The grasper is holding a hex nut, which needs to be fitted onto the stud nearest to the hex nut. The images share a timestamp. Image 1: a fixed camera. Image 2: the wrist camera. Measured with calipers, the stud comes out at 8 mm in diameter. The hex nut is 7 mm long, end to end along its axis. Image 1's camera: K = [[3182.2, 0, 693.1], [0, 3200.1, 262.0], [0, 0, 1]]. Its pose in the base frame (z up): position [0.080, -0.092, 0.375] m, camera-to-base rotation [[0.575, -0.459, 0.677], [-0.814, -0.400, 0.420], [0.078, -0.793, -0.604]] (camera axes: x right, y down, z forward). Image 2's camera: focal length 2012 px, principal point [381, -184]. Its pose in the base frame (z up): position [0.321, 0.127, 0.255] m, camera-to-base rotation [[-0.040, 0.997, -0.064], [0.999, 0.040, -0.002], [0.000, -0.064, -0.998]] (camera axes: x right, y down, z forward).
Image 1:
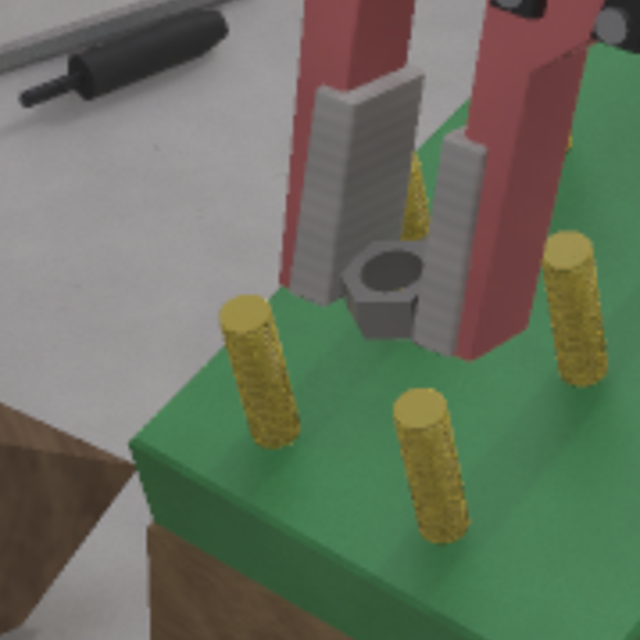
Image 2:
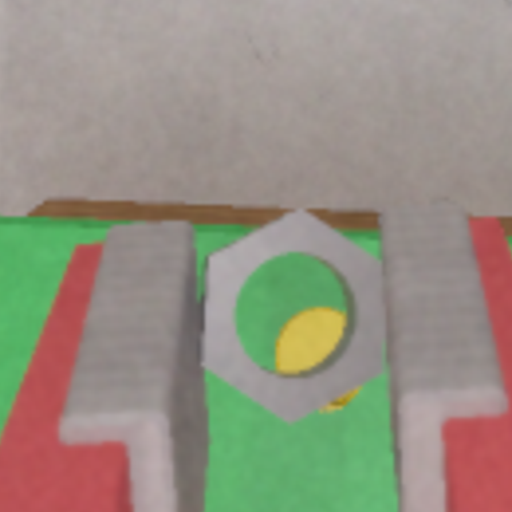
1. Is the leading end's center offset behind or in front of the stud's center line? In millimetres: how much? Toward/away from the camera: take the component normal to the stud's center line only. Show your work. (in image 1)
Leading end at [400, 309], stud at [419, 407]
Gap along the axis ≈ 24.7 mm
Pushed straight on, it lands at [424, 421]
Its miss has a component of 13.8 px toward the viewer
Scale that way ≈ 5.47 px/mm
Offset = 13.8 / 5.47 = 2.5 mm
Answer: in front, 2.5 mm
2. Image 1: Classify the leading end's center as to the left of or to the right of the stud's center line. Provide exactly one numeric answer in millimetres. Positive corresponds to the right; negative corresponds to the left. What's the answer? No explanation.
0.3
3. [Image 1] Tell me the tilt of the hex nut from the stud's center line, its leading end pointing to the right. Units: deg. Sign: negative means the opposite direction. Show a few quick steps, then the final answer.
Leading end at [400, 309]
10 mm back along its center line: [387, 252]
If it were straight, that would be at [389, 260]
The difference has a component of 0.7 px to the left
At about 7.48 px/mm, that's 0.7 / 7.48 = 0.1 mm
Its tail end leans asin(0.1 / 10) = 1° that way, so its leading end points to the right
Answer: 1
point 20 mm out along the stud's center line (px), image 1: [400, 317]
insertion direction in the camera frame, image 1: [0.07, 0.65, 0.75]
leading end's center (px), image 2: [287, 312]
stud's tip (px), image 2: [320, 353]
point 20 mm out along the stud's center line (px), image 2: [315, 338]
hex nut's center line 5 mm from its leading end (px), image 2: [293, 314]
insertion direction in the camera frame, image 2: [-0.01, 0.31, 0.95]
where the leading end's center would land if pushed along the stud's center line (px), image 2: [297, 334]
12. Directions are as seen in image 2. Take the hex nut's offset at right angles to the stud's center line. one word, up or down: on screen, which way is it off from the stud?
up
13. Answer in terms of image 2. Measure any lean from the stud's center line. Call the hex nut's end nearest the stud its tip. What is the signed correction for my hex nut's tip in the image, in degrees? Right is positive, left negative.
7°
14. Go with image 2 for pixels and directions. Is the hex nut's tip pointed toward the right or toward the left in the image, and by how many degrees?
Toward the left, 7°
